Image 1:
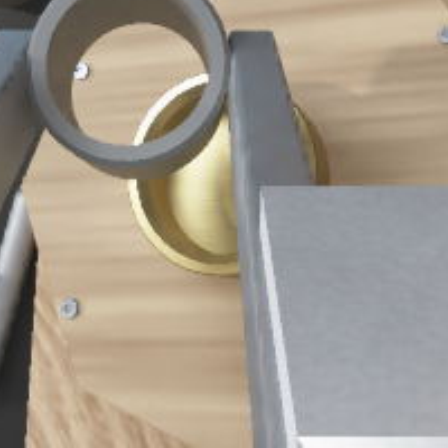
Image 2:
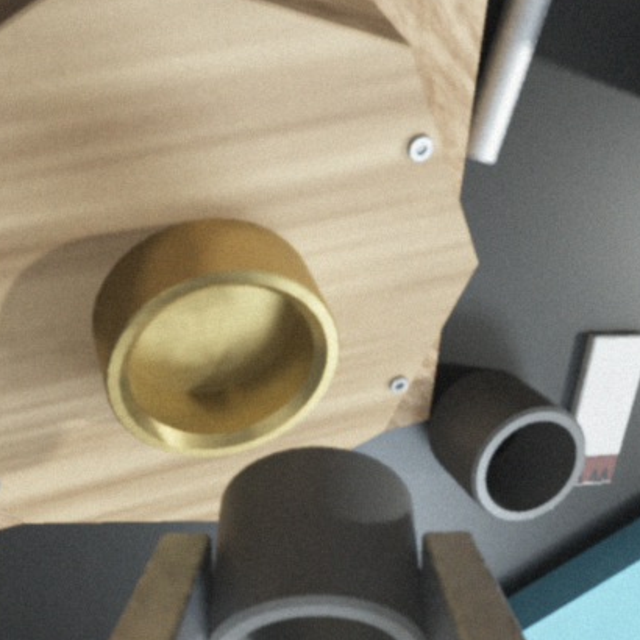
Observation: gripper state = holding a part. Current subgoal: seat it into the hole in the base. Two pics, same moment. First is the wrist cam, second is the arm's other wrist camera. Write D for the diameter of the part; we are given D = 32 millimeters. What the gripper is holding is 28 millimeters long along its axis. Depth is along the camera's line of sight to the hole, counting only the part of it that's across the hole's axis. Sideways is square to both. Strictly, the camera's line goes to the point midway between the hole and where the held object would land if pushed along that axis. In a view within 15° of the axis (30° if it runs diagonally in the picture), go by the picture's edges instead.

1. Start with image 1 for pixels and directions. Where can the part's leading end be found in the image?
x=140, y=90
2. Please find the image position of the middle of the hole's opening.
x=219, y=168
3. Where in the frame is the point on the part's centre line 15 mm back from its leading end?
x=134, y=75
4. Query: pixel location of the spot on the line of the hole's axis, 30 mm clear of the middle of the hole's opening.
x=170, y=143
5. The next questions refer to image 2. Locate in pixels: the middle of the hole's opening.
x=227, y=374
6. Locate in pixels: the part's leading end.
x=316, y=515
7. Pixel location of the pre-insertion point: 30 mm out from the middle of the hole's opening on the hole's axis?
x=276, y=507
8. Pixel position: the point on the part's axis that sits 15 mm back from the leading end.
x=317, y=589
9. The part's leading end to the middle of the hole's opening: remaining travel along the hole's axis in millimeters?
26 mm
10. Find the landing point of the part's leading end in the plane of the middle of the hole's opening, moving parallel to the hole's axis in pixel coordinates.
x=273, y=408
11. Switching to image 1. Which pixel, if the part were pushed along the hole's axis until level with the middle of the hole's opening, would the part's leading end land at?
x=183, y=117
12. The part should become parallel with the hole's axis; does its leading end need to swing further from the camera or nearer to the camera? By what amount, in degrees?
17° nearer
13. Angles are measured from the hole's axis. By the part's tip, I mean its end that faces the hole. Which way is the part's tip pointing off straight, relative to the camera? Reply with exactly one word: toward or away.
away
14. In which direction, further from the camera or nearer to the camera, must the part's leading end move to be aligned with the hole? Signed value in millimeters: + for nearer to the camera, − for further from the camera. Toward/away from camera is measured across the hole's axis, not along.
12
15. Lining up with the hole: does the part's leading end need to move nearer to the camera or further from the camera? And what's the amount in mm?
12 mm nearer
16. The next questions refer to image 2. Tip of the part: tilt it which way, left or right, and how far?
16° to the left
